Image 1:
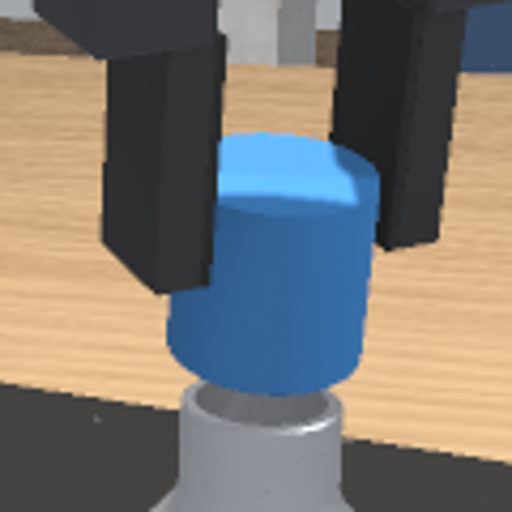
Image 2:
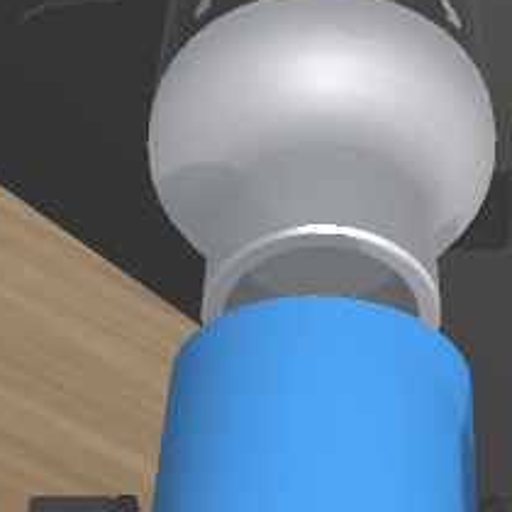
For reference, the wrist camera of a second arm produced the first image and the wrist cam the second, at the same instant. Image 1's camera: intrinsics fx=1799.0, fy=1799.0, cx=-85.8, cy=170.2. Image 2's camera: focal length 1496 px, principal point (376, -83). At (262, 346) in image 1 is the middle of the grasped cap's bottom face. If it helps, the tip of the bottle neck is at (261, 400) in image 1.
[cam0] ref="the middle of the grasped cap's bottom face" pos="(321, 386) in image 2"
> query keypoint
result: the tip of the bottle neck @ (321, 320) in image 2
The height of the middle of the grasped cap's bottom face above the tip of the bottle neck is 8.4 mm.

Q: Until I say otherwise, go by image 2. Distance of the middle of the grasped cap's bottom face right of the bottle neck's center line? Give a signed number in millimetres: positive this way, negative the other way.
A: 0.0
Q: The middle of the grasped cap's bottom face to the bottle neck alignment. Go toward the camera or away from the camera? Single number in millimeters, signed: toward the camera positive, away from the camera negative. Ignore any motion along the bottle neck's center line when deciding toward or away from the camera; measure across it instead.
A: 0.0
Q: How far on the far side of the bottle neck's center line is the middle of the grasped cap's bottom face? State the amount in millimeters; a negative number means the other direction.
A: 0.0
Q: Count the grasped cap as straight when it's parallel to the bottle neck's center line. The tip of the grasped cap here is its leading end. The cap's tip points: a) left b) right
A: b
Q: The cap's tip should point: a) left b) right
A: a
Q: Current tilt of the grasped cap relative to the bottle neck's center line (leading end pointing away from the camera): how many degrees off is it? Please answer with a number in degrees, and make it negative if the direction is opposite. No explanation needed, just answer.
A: -9
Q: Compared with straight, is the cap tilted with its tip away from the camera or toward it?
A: It's tilted with its tip toward the camera.
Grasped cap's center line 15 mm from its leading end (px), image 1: (270, 255)
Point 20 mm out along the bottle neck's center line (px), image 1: (264, 271)
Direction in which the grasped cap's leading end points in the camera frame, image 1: [0.01, 0.91, 0.41]
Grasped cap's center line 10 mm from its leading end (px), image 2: (316, 484)
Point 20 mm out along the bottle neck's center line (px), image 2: (320, 487)
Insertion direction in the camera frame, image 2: [-0.03, -0.49, 0.87]
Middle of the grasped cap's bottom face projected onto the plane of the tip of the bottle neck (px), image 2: (321, 320)
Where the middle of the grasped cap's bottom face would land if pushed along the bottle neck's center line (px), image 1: (261, 400)
